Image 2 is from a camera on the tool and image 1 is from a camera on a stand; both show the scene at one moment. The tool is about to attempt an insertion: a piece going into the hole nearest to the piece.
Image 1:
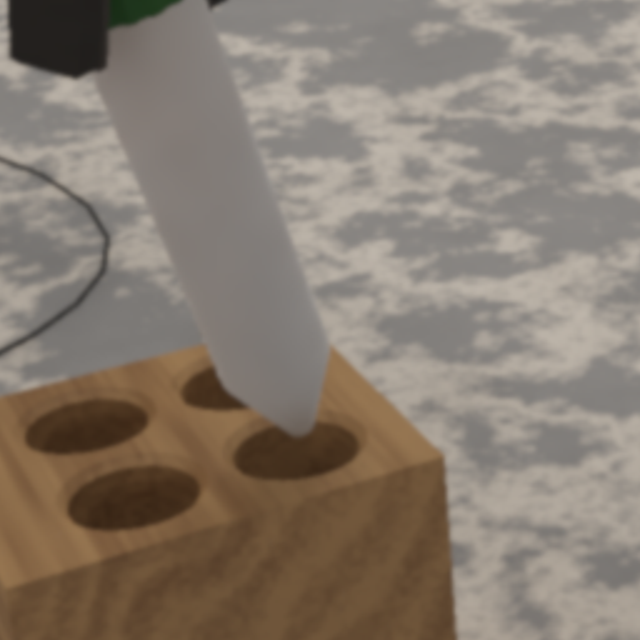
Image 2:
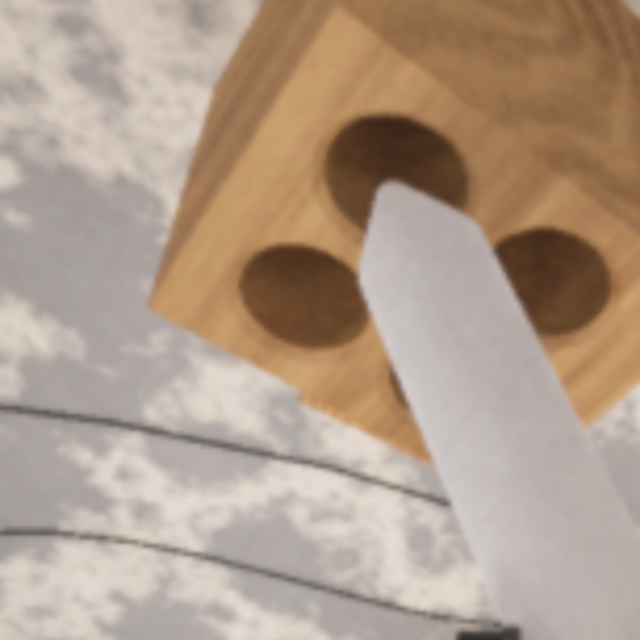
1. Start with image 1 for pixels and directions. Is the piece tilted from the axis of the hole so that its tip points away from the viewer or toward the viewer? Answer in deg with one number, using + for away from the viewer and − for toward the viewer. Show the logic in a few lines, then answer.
If it were straight, the piece would be seen about 62° from end-on
It's seen about 44° from end-on
Its back end leans 62 - 44 = 18° toward the viewer, so its tip points away from the viewer
Answer: 18
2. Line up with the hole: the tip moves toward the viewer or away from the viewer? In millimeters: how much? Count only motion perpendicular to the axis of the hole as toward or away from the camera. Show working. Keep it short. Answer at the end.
Image 1: tip at (300, 425), hole at (295, 443)
Image 2: tip at (392, 196), hole at (396, 189)
Let g be the gap along the axis, d the offset away from image 1's camera, and s the offset to the right in image 1
s ≈ 1.4 mm
In image 1 it looks 3.4 mm out along the axis: 0.88 g + 0.48 d = 3.4
In image 2 it looks -0.5 mm across the axis (right is positive): -0.68 d - 0.73 s = -0.5
Solving: g = 4.3 mm, d = -0.8 mm
Answer: Away, 0.8 mm
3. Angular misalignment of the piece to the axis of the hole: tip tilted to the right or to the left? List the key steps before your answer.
Tip at (300, 425)
50 mm back along its center line: (233, 254)
If it were straight, that would be at (279, 202)
The difference has a component of 49.6 px to the left
At about 5.2 px/mm, that's 49.6 / 5.2 = 9.5 mm
Its back end leans asin(9.5 / 50) = 11° that way, so its tip points to the right
Answer: Right
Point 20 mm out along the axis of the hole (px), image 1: (286, 357)
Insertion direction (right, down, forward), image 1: [0.04, 0.94, 0.34]
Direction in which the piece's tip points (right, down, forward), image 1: [0.17, 0.75, 0.63]
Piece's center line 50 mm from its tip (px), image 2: (479, 382)
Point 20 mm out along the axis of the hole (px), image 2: (384, 261)
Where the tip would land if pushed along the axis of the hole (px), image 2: (394, 181)
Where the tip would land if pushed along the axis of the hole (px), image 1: (302, 444)
